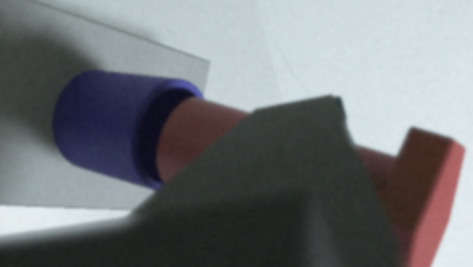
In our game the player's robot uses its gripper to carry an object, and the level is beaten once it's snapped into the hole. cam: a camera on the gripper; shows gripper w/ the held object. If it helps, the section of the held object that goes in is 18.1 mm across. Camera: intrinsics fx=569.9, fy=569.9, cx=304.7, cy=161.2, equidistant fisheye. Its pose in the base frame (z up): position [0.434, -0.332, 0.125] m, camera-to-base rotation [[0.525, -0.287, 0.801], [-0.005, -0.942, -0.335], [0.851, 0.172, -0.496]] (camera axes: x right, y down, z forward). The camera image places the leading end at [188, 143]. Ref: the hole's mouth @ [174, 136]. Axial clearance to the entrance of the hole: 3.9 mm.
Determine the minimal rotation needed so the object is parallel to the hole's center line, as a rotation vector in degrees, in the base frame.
[-8, -5, 0]

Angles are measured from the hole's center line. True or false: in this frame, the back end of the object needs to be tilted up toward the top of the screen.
True

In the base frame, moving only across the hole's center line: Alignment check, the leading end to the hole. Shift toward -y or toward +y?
+y

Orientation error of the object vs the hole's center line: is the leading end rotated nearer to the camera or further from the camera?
Nearer

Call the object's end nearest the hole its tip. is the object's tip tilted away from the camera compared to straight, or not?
no

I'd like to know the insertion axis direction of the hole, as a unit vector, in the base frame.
[0.00, 0.00, -1.00]

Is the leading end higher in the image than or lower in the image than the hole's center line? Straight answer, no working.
Lower

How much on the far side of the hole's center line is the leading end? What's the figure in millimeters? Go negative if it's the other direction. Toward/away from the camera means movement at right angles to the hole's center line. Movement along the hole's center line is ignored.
0
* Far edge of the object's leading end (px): [212, 147]
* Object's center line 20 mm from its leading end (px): [277, 173]
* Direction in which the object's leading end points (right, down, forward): [-0.88, -0.28, 0.38]
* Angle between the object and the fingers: 63°
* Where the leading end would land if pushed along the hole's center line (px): [173, 140]
